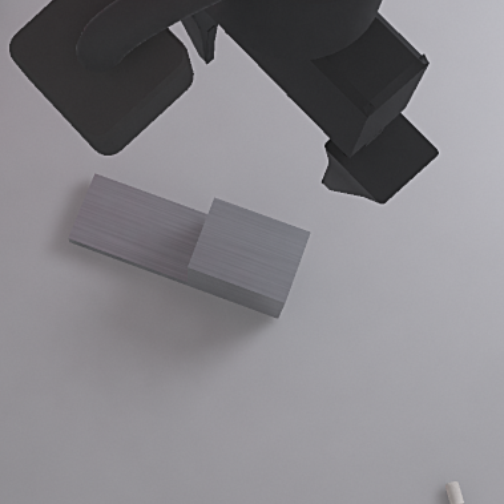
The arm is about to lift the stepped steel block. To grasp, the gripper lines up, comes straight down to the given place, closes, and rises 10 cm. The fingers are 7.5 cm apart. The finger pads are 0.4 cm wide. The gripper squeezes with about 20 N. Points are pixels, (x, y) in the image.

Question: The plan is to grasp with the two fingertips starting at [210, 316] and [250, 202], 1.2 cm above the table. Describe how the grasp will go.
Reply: It's held firmly, and lifts cleanly.
